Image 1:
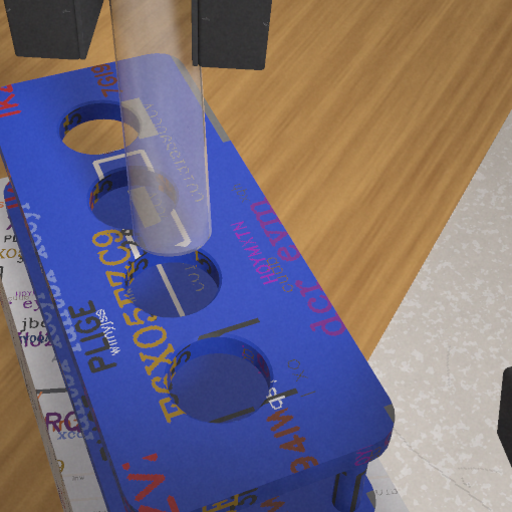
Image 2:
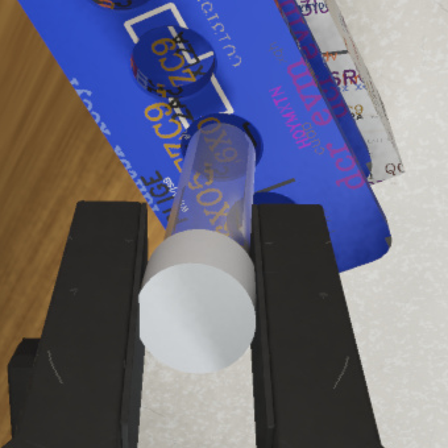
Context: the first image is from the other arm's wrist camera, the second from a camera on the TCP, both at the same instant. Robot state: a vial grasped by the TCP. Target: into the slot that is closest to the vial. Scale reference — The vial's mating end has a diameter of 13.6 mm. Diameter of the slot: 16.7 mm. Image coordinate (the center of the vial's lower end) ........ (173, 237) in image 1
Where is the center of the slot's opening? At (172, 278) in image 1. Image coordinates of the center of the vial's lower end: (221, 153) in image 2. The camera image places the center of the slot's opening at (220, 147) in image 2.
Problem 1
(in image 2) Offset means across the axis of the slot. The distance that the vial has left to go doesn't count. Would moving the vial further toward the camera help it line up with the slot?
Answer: No

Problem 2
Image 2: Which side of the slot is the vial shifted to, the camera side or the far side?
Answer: The camera side, 4 mm.

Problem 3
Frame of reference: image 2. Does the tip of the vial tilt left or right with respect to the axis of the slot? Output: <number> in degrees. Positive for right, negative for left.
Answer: 4

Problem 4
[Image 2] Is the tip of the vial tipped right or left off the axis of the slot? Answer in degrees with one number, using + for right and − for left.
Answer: 4

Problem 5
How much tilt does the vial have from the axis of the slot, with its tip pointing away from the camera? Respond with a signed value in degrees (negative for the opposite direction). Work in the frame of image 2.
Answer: 15

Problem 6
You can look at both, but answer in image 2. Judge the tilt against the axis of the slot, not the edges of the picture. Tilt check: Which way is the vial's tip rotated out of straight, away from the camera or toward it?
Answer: The tip is rotated 15° away from the camera.

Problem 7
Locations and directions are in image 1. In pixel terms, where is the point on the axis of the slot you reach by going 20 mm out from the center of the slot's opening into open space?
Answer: (169, 196)

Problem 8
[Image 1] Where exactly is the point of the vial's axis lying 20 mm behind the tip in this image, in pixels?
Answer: (164, 133)

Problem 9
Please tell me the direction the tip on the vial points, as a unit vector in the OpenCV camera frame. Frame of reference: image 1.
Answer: [0.04, 0.89, 0.45]

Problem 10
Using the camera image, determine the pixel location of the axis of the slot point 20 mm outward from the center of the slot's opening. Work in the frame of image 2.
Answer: (222, 212)

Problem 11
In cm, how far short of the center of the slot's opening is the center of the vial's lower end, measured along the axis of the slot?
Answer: 0.7 cm

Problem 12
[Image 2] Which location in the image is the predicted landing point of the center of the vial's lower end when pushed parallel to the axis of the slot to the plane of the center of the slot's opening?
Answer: (220, 133)

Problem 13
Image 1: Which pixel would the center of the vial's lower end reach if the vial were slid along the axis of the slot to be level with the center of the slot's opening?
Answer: (173, 263)
